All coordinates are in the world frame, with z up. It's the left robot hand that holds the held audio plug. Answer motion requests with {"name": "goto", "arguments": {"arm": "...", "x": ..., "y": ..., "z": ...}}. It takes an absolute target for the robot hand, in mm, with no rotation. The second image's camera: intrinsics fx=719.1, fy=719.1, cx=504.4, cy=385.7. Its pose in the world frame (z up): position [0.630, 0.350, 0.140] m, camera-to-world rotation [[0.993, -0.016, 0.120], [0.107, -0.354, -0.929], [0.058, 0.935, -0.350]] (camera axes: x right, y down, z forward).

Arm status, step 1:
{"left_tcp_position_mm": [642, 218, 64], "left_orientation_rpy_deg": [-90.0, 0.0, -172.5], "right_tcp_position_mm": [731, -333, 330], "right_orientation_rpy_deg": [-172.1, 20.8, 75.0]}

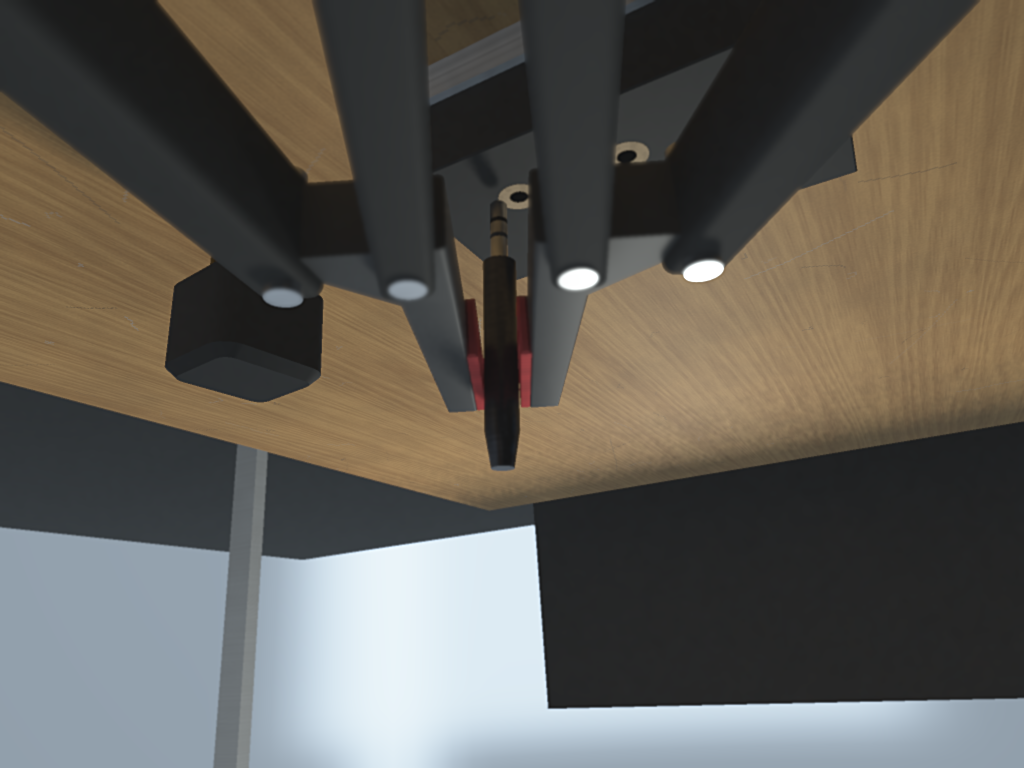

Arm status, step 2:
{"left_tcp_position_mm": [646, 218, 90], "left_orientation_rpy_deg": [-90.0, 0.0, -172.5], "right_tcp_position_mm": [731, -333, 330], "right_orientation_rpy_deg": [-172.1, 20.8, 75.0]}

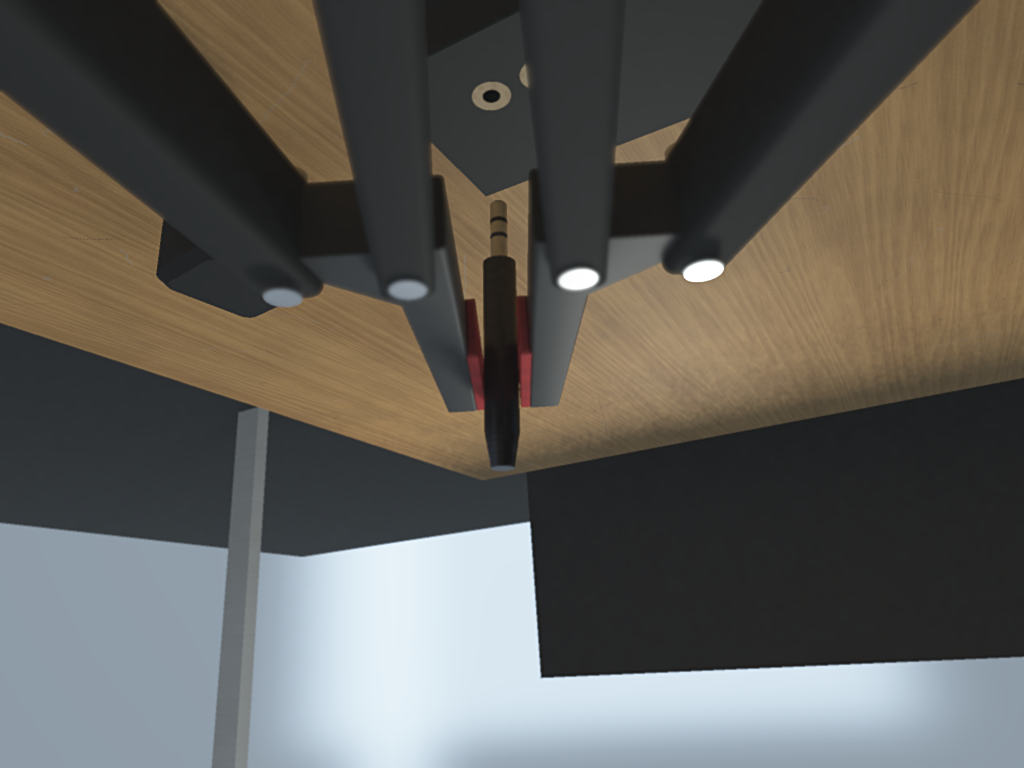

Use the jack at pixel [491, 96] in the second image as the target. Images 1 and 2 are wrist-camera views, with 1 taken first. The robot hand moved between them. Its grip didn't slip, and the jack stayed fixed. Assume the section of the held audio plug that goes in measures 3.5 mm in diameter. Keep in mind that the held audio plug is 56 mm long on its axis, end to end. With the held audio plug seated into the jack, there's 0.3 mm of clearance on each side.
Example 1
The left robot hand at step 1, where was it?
[642, 218, 64]
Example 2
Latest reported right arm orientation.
[-172.1, 20.8, 75.0]
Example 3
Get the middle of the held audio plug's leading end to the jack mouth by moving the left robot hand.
{"name": "goto", "arguments": {"arm": "left", "x": 646, "y": 218, "z": 62}}
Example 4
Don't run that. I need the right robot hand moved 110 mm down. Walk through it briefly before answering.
Now at [731, -333, 330]
Move by [0, 0, -110]
x: 731 + 0 = 731
y: -333 + 0 = -333
z: 330 - 110 = 220
Answer: {"name": "goto", "arguments": {"arm": "right", "x": 731, "y": -333, "z": 220}}
